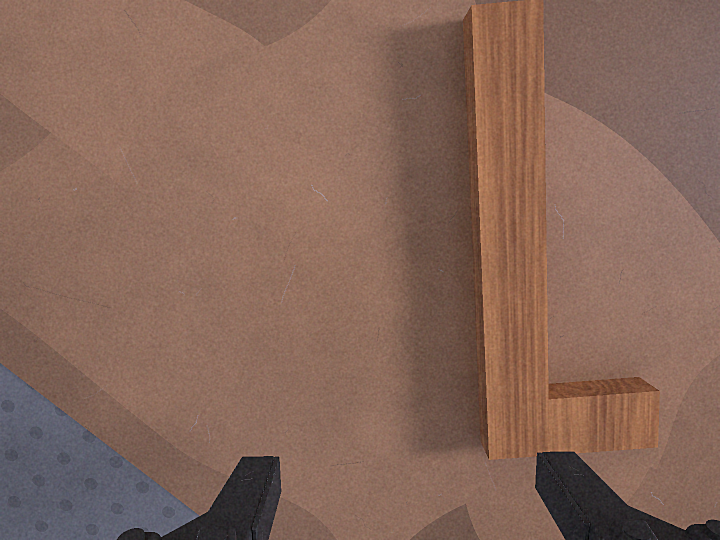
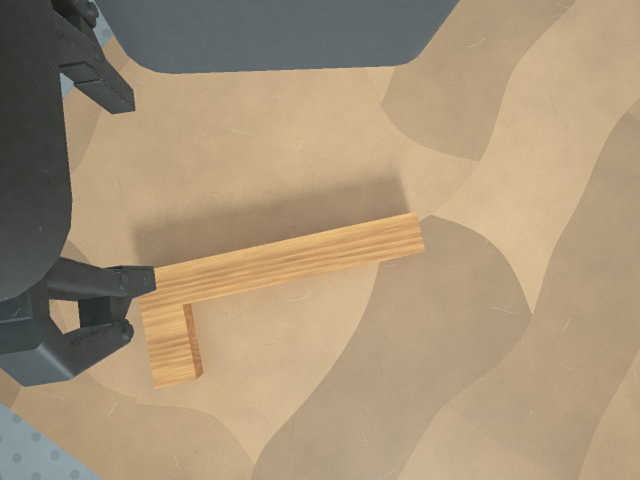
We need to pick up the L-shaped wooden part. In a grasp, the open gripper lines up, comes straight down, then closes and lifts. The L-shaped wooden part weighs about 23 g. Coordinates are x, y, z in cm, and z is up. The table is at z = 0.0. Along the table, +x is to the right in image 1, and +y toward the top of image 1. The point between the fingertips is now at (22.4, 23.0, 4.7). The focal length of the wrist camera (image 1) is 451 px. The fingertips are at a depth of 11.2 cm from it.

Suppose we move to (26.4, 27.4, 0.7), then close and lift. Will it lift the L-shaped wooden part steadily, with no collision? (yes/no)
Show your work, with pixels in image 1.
Open fingertips: (427, 269) and (626, 266)
Their height above the table: 0.7 cm
Way in: clear.
The fingers overlap it by 0.4 cm from their tips.
Width at the pads: 1.9 cm
Once gripped, the pads press on it head-on.
Weight: about 23 g
Center of mass: (526, 283), 0.8 cm horizontally from the middle of where it's gripped
The pads can hold that.
Answer: yes

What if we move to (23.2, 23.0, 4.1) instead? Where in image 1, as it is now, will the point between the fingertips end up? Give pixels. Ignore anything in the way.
(437, 458)

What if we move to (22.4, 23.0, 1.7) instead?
(398, 413)

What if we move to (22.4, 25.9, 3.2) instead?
(404, 339)
